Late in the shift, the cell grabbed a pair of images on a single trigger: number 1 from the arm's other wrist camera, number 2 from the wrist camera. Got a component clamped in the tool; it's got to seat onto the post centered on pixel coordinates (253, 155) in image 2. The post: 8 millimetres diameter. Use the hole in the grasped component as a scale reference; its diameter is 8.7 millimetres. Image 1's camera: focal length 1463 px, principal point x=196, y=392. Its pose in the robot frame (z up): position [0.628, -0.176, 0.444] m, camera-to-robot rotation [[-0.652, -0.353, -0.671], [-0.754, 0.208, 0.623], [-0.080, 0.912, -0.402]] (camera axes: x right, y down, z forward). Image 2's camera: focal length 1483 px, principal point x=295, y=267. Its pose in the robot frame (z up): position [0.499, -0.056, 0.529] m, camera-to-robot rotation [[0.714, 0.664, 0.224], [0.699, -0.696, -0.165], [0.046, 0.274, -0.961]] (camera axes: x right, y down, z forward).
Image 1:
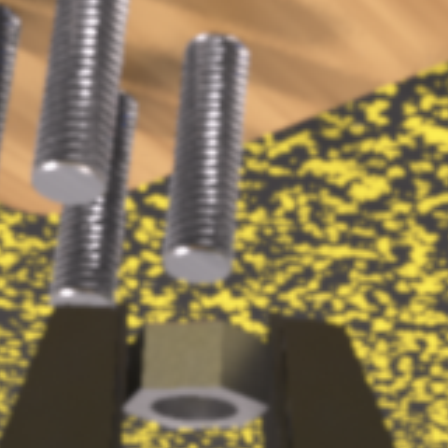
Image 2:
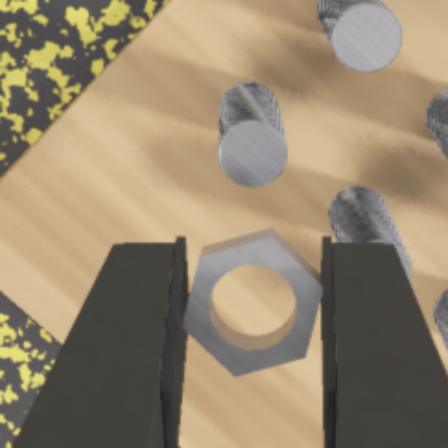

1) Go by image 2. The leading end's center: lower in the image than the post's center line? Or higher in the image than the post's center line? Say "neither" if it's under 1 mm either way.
lower

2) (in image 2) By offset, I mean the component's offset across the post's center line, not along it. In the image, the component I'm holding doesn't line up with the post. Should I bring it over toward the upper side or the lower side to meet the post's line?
upper

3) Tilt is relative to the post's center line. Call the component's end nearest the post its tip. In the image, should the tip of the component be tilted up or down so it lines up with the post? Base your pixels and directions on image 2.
up

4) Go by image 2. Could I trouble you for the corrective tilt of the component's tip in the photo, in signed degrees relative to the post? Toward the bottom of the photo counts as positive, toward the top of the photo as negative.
-6°
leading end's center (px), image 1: x=197, y=343
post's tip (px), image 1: x=197, y=267
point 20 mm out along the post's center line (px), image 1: x=181, y=434
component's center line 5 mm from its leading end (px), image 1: x=195, y=391
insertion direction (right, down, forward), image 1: [0.08, -0.91, 0.40]
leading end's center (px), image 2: x=254, y=294
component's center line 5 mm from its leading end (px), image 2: x=253, y=304
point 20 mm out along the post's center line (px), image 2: x=257, y=195
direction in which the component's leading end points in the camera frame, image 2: [0.00, -0.18, 0.98]
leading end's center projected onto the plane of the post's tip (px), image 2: x=252, y=256
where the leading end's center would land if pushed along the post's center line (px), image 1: x=208, y=213

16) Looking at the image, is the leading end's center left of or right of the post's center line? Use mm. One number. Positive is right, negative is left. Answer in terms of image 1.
0.7
